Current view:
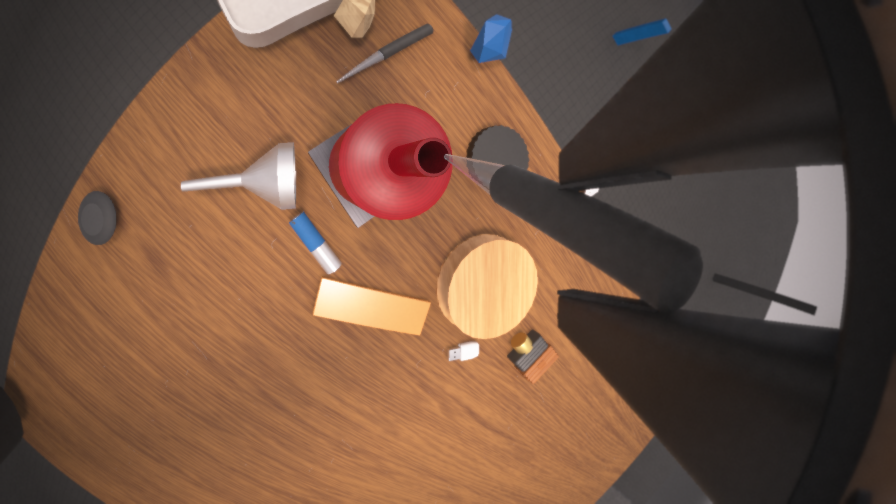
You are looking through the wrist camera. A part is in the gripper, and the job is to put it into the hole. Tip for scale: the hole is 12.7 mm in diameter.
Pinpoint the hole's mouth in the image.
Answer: (433, 157)
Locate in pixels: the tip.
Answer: (446, 156)
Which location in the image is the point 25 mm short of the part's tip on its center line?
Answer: (477, 170)
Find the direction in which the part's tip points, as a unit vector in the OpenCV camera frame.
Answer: [-0.35, -0.40, 0.84]
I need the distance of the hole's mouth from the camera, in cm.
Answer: 13.3 cm
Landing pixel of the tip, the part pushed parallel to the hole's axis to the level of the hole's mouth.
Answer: (431, 158)
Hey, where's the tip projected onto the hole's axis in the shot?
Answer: (448, 155)
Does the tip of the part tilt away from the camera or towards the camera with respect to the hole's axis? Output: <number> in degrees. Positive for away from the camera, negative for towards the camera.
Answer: 4
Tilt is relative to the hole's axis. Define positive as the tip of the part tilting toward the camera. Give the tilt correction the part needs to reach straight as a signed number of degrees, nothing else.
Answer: 4
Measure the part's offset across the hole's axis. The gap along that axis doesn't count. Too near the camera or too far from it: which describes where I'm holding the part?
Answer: Too near the camera.
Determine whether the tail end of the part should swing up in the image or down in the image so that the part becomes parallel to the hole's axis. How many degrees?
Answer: 11° up
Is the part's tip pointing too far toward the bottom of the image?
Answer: No
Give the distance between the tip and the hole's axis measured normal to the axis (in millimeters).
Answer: 1
